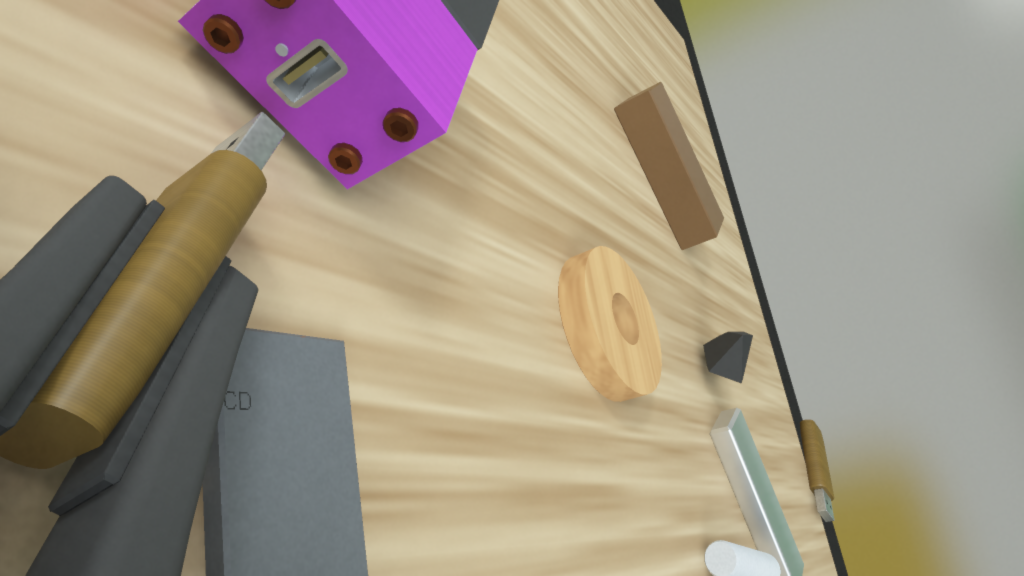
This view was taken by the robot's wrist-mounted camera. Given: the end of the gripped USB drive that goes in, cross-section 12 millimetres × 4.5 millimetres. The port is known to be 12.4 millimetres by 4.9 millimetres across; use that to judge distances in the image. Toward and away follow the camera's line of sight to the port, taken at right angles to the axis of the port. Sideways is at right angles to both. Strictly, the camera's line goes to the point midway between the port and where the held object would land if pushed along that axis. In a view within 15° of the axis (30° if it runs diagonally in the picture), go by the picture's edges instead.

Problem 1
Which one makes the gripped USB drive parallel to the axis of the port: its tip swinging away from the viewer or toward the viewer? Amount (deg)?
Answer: 0 degrees

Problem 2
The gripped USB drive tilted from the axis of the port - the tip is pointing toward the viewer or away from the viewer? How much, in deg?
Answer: 0 degrees

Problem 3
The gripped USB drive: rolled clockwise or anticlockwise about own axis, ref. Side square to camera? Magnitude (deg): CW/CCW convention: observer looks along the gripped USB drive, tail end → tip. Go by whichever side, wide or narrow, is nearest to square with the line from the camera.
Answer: Clockwise, 12 degrees

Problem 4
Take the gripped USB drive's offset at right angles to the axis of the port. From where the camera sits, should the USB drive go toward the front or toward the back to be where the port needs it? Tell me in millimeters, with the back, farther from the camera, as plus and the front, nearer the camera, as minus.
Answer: -2.6 mm
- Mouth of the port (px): (306,74)
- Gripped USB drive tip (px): (250,140)
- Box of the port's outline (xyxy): [271, 44, 342, 103]
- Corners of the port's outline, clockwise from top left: (271,81), (320,44), (342,68), (293,103)
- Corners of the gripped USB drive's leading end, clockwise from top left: (215,146), (262,110), (286,133), (238,167)
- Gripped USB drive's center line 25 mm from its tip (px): (169,253)
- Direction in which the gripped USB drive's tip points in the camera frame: [0.15, -0.71, 0.68]
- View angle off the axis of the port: 38 degrees
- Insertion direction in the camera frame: [0.15, -0.71, 0.68]
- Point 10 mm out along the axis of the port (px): (283,107)

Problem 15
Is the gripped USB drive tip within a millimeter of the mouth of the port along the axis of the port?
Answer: No
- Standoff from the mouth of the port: 17.6 mm
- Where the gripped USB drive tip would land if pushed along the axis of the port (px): (292,80)
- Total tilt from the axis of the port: 0 degrees
